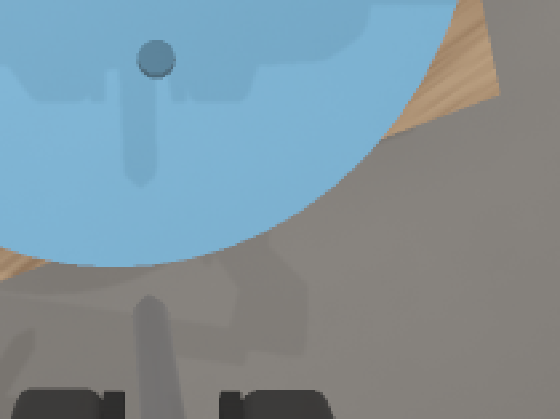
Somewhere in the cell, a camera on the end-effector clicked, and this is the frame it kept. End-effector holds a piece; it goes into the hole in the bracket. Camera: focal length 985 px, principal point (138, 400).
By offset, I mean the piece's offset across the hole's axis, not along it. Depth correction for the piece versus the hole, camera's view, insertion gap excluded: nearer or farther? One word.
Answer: nearer
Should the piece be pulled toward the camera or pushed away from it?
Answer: pulled
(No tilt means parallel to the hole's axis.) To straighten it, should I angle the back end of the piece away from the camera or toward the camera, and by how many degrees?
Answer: Away from the camera, 6.3 degrees
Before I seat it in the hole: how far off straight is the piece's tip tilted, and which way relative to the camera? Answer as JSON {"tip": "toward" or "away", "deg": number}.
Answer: {"tip": "away", "deg": 6.3}
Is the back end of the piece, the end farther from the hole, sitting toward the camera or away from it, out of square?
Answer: Toward the camera
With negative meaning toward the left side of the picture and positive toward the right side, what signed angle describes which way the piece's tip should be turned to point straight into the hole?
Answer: +2.3°
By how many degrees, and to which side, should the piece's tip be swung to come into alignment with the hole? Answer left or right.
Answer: 2.3 degrees, right
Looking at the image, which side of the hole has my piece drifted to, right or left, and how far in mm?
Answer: Left, 2 mm
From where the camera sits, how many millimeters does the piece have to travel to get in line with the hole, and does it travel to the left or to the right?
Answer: 2 mm, to the right
